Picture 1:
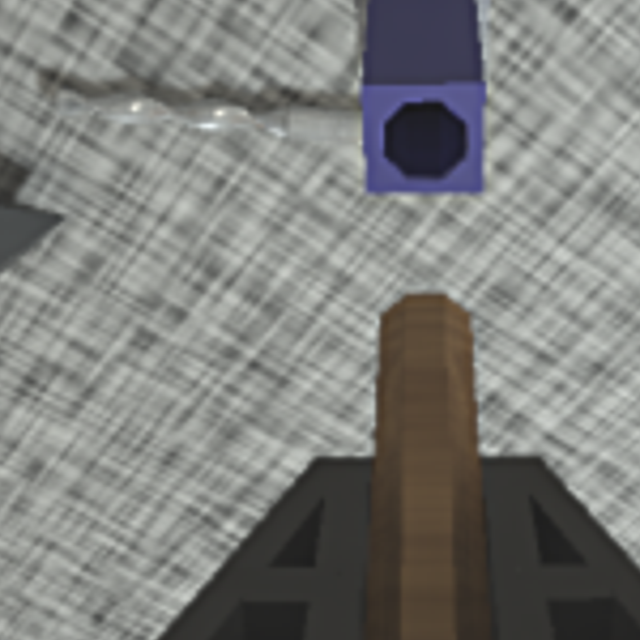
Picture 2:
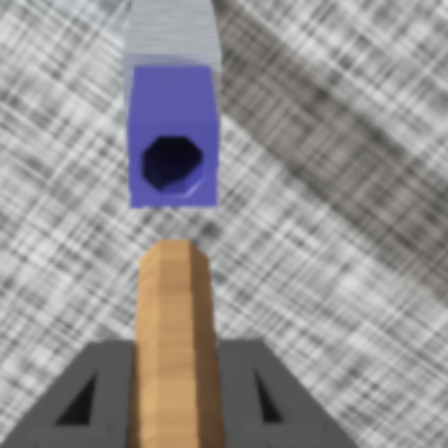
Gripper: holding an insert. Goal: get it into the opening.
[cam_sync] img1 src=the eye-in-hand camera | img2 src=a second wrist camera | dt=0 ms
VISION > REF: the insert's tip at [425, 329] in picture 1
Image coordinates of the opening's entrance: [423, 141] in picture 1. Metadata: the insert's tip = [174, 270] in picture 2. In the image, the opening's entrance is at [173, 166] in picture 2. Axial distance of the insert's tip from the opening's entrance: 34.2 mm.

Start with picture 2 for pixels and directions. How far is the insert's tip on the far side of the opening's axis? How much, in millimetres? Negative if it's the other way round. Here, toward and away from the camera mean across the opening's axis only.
-0.4
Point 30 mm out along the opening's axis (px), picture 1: [425, 298]
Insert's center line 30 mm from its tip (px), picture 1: [428, 598]
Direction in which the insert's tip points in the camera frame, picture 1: [-0.01, -0.58, 0.81]
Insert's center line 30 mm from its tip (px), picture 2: [176, 432]
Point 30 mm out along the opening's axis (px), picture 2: [174, 257]
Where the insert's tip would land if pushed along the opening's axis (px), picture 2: [173, 163]
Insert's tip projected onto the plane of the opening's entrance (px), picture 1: [423, 144]
